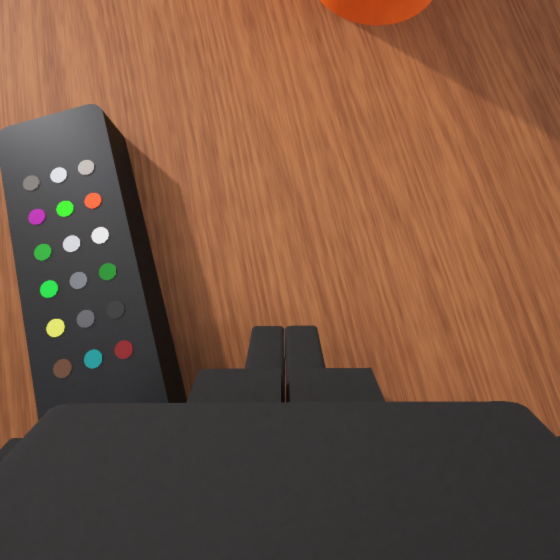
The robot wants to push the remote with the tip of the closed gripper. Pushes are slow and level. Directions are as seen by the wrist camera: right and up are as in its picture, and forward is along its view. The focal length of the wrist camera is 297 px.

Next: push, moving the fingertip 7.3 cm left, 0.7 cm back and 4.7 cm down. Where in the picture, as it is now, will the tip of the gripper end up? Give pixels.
(93, 479)

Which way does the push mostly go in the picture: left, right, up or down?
left

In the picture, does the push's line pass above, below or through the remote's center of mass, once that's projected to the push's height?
Below it

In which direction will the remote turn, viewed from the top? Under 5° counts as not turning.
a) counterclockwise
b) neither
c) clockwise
c

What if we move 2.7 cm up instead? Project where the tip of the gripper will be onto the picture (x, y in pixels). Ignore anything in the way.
(284, 283)
